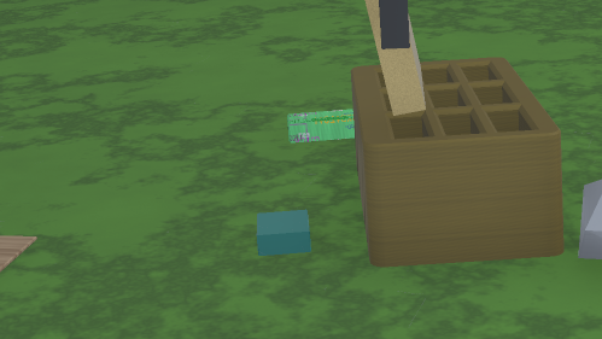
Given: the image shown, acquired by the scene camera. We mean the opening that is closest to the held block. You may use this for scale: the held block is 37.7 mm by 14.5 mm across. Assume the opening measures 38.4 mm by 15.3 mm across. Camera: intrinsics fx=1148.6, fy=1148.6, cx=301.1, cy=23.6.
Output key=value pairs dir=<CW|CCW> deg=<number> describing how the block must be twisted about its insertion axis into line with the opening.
dir=CCW deg=4.1

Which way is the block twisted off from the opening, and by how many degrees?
Clockwise, 4.1°

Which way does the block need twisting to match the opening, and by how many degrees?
Counterclockwise, 4.1°

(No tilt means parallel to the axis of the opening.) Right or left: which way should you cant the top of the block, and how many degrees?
Right, 8.8 degrees

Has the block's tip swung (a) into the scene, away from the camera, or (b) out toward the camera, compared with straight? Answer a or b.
a
